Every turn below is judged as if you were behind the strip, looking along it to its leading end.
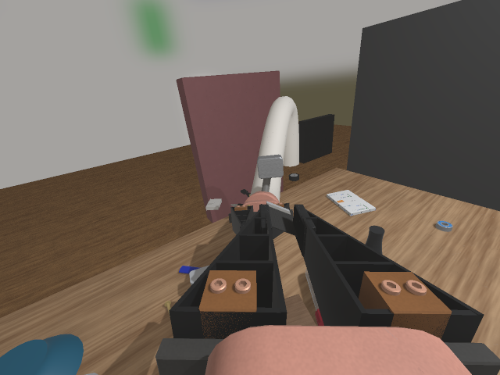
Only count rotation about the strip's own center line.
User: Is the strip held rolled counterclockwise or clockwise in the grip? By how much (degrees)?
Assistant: Clockwise, 22°
